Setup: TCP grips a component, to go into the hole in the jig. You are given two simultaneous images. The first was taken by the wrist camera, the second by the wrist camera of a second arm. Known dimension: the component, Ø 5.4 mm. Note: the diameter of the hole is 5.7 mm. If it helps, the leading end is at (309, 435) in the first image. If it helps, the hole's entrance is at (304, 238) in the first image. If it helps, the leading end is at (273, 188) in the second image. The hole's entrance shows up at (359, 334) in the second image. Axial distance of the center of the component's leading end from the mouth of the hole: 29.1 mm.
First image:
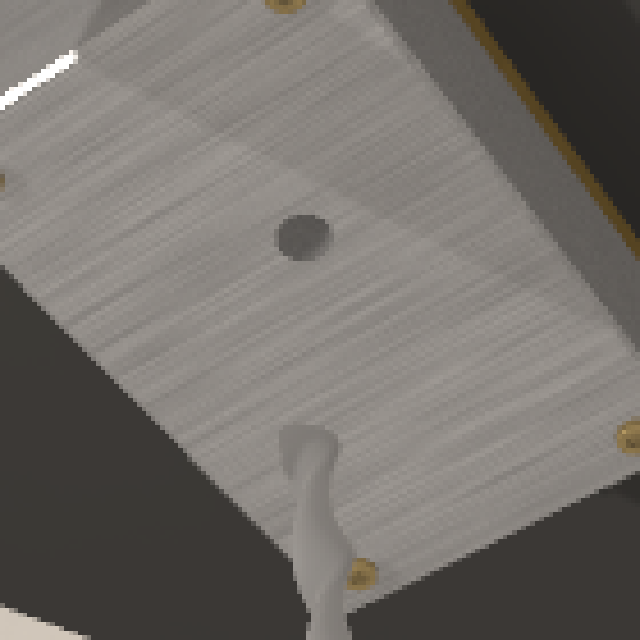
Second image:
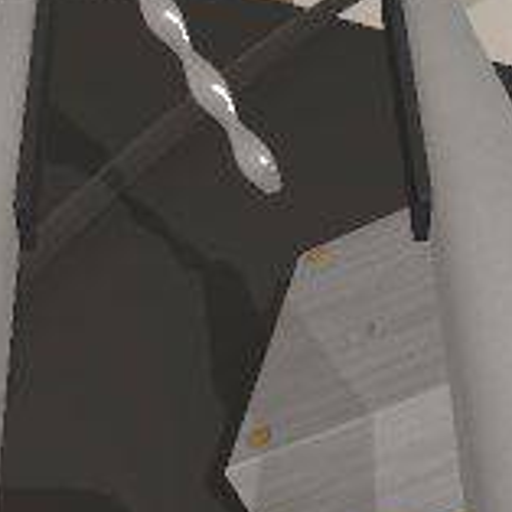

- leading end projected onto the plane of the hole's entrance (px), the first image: (304, 238)
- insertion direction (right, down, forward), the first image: [-0.02, -0.71, 0.70]

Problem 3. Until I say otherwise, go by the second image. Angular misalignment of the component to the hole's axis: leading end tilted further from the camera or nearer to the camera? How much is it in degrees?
3 deg nearer

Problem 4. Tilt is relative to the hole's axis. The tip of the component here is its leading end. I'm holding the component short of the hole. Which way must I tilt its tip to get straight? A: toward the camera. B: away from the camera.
B
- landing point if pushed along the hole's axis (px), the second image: (359, 334)
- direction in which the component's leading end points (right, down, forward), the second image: [0.53, 0.85, 0.03]
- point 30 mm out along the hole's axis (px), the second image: (270, 184)
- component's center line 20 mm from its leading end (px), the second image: (206, 84)

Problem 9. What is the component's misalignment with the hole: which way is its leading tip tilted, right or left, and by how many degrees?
Right, 2 degrees

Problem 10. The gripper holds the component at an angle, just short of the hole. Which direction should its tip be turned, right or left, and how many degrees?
Left, 2 degrees
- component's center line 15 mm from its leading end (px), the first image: (323, 553)
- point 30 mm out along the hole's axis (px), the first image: (309, 441)

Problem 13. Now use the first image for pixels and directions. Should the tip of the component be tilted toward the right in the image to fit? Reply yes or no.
yes
